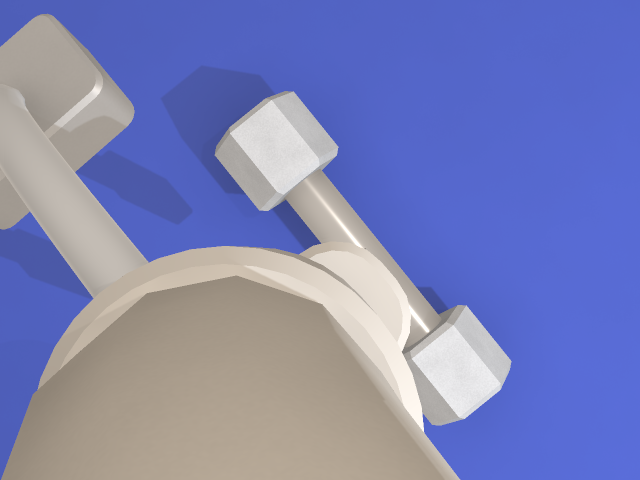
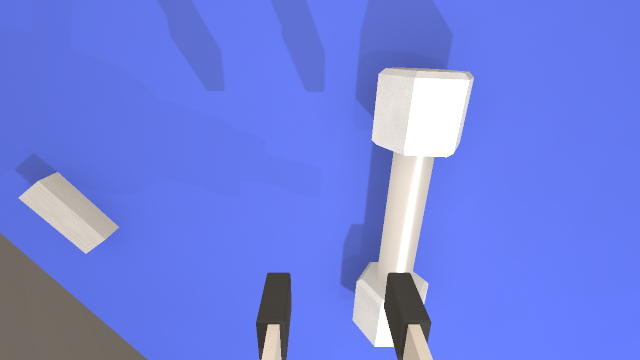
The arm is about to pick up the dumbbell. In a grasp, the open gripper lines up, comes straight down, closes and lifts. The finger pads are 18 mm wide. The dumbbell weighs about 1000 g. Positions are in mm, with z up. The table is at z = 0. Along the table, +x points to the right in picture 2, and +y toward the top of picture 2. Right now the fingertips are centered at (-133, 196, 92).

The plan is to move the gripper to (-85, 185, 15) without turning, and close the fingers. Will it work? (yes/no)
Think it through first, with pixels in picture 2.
Open fingertips: (368, 223) and (429, 223)
Their height above the table: 15 mm
Way in: clear.
The fingers overlap it by 20 mm from their tips.
Width at the pads: 24 mm
Once gripped, the pads press on it head-on.
Weight: about 1000 g
Center of mass: (403, 219), 8 mm horizontally from the middle of where it's gripped
The pads can hold that.
Answer: yes

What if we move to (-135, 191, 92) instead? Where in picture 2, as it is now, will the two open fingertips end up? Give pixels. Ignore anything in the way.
(287, 300) and (379, 300)

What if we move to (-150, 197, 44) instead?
(269, 230) and (340, 230)

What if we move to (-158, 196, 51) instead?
(252, 239) and (326, 239)

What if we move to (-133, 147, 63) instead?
(298, 319) and (368, 319)

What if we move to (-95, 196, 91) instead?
(375, 288) and (468, 288)

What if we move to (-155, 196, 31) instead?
(263, 221) and (330, 221)

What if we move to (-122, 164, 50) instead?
(315, 282) and (383, 282)

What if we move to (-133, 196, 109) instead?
(288, 320) and (393, 320)
